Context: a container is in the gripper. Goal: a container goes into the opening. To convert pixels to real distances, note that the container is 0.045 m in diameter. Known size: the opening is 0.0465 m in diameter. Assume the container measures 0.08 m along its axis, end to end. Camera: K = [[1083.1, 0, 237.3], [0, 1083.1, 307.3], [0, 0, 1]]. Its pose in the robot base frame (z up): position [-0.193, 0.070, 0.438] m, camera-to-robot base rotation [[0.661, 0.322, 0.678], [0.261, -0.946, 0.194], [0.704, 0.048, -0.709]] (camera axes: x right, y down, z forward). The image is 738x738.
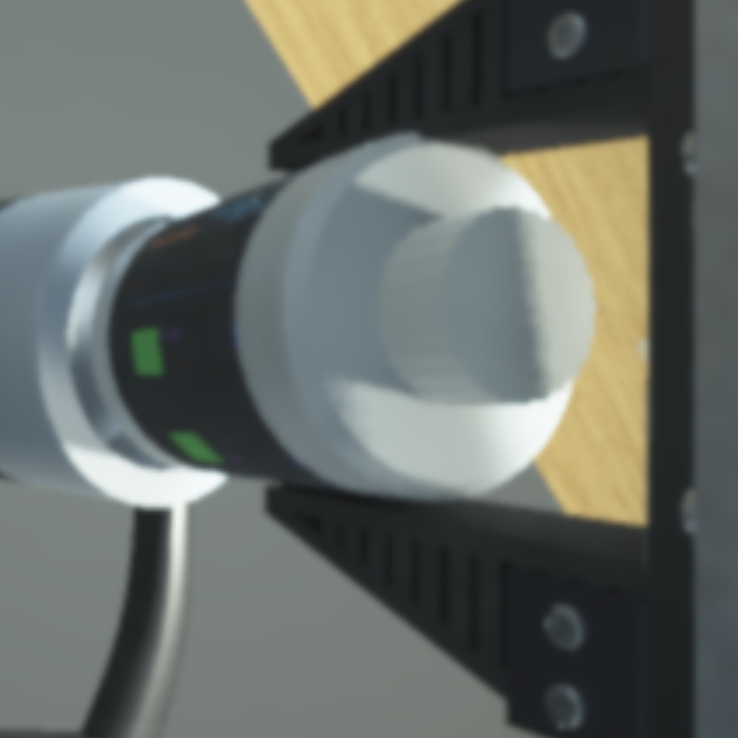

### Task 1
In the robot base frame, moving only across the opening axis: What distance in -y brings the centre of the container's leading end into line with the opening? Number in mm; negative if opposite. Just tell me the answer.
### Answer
0.2

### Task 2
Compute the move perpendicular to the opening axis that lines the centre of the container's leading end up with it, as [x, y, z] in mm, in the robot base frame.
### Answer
[-0.7, -0.2, 0.0]

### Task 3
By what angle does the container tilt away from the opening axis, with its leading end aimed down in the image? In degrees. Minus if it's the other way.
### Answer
4

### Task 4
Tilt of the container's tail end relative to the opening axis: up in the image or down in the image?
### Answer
Up

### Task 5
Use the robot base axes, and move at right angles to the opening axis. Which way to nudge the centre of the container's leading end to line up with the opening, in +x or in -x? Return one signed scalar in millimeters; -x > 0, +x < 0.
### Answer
0.7

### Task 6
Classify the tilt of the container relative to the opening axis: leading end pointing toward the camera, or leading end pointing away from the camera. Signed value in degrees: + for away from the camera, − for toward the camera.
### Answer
19

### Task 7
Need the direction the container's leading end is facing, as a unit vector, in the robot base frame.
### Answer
[0.32, -0.03, -0.95]

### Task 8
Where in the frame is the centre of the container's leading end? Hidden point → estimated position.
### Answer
(207, 343)

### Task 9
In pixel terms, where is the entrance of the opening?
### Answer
(171, 342)

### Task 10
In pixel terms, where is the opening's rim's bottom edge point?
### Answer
(168, 471)

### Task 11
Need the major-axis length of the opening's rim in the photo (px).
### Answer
257 px

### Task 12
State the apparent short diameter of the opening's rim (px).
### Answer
189 px

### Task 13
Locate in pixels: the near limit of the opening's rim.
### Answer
(68, 340)

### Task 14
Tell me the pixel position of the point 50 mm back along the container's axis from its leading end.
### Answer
(368, 323)

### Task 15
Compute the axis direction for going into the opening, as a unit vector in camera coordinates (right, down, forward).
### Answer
[-0.72, 0.01, 0.69]

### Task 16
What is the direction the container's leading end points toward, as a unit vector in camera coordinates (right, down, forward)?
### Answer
[-0.46, 0.08, 0.88]

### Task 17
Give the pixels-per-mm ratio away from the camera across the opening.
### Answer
4.1

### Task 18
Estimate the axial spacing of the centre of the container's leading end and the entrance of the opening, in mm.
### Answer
8.4 mm

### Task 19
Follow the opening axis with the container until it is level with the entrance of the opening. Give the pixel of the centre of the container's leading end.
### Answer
(174, 342)

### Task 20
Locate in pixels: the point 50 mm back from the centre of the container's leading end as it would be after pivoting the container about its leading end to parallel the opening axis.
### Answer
(450, 349)
